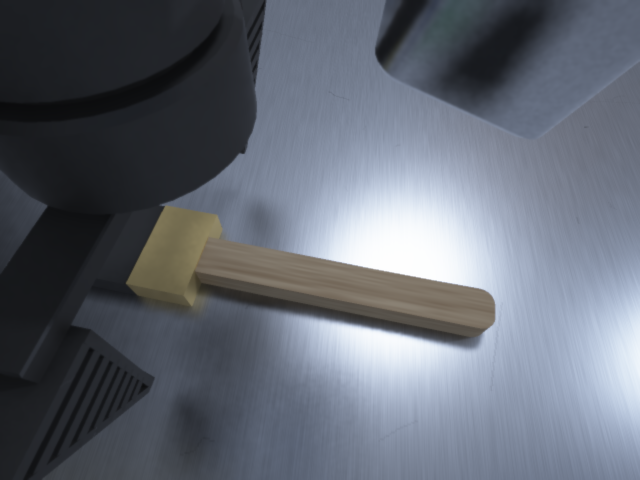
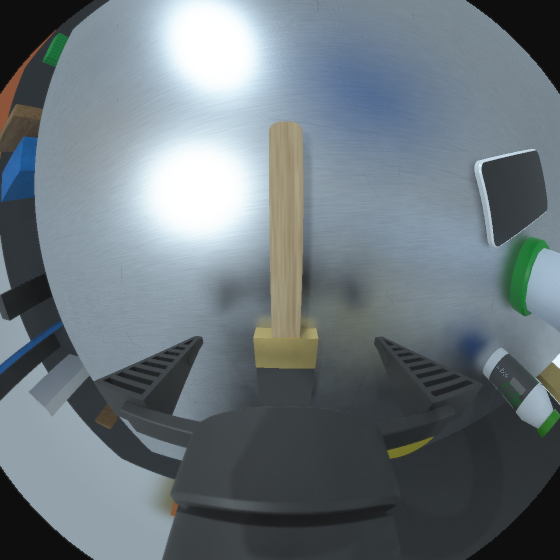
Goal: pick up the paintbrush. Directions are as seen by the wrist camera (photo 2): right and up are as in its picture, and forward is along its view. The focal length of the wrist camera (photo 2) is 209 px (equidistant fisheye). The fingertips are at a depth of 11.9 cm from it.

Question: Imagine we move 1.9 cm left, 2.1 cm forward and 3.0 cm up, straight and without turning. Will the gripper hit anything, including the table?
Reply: Yes

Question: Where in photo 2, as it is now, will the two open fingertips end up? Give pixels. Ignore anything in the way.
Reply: (187, 290) and (338, 291)

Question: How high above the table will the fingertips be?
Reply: -0.6 cm

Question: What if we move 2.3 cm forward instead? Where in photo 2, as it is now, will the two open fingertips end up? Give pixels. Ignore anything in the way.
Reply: (213, 331) and (361, 331)

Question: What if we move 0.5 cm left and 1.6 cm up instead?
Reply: (194, 315) and (368, 316)

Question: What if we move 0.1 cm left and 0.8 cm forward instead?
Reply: (206, 336) and (368, 337)

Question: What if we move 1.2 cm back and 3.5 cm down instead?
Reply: (201, 396) and (375, 397)

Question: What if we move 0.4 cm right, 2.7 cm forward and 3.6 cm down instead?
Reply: (223, 374) and (359, 374)

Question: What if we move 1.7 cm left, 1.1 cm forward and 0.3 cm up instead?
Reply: (185, 329) and (343, 333)
